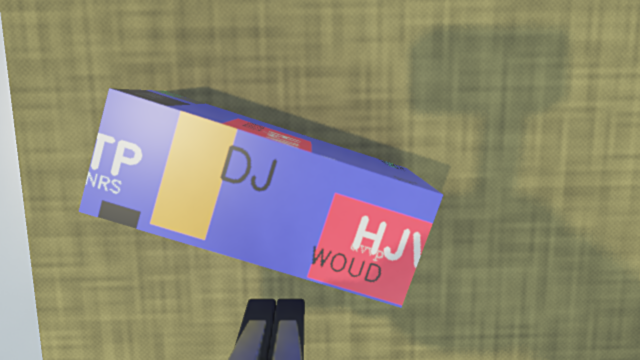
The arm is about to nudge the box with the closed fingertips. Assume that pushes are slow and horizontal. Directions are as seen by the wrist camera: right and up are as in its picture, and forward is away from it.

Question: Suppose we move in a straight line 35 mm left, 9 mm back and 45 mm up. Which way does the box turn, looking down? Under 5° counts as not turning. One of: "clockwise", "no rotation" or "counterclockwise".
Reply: clockwise

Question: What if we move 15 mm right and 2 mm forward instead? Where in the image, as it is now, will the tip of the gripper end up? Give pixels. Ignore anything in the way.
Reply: [322, 307]

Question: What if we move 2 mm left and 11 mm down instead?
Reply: [268, 342]

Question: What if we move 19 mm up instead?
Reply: [276, 252]

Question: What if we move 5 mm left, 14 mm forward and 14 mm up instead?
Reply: [266, 260]

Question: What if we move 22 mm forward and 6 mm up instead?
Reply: [282, 276]
